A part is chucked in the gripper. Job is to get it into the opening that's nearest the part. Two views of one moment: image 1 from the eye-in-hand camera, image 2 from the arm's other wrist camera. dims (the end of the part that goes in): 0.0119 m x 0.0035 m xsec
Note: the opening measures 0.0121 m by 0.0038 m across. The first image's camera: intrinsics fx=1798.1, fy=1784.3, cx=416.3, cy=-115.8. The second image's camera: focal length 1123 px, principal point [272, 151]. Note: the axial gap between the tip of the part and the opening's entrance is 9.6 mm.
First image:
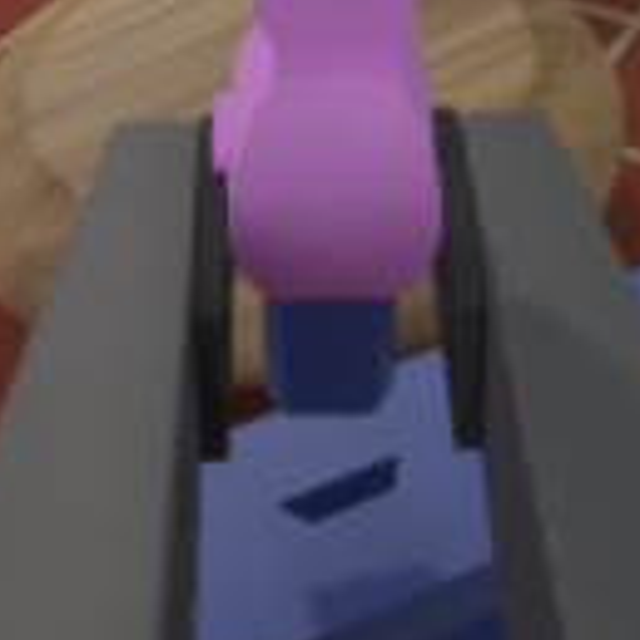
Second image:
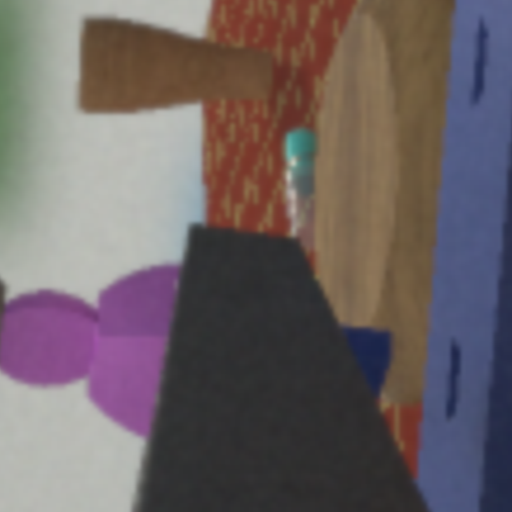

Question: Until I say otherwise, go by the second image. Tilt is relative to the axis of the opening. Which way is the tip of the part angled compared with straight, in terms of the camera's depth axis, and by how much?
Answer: Away from the camera, 3°

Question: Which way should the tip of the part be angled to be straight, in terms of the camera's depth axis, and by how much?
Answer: Toward the camera, 3°

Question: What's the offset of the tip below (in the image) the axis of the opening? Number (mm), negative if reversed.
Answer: -1

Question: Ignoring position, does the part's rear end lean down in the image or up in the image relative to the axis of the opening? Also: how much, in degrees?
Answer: up, 5 degrees

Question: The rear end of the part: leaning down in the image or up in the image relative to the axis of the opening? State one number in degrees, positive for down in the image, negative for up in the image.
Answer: -5

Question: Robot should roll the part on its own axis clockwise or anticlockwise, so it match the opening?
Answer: anticlockwise

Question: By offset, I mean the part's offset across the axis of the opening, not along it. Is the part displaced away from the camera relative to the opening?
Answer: Yes

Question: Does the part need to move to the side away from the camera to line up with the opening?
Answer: No
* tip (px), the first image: [330, 401]
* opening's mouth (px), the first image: [345, 492]
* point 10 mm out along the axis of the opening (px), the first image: [335, 417]
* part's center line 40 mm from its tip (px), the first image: [333, 43]
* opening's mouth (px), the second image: [453, 380]
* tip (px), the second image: [383, 371]
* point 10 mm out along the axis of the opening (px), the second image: [384, 379]
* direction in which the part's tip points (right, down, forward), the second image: [0.97, 0.13, 0.22]
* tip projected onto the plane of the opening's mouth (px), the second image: [448, 372]
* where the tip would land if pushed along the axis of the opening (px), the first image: [339, 473]
